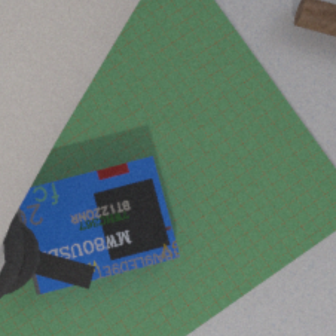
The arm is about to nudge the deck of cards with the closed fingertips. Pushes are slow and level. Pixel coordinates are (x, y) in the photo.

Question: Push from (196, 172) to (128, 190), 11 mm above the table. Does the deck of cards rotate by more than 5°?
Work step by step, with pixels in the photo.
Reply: In the photo, it goes mostly left.
The center of mass is at (95, 224).
The push's line passes above the center of mass.
Pushing left, above the center of mass, turns it counterclockwise.
Answer: Yes.
